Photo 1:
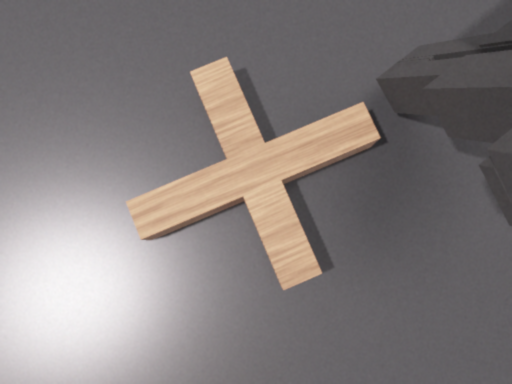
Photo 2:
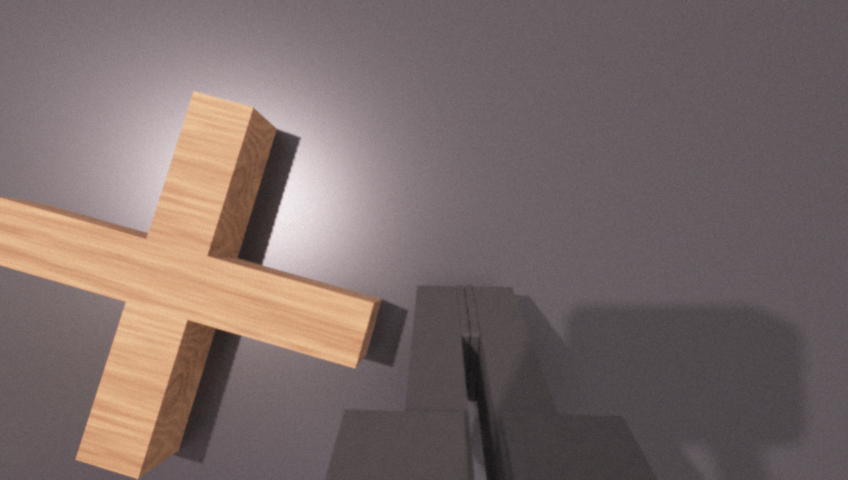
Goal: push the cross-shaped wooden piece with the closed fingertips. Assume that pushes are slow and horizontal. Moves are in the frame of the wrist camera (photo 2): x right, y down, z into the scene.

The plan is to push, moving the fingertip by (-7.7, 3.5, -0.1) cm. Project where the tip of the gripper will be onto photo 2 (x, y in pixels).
(215, 427)

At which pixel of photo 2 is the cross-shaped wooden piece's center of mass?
(185, 278)

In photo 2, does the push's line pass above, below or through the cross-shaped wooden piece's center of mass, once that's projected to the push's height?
Below it

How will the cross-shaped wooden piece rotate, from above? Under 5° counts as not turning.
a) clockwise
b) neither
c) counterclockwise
a

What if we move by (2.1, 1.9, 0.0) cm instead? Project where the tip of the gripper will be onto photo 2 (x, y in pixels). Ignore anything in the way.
(530, 376)

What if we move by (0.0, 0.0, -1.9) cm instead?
(469, 326)

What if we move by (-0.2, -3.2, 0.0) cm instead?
(457, 211)
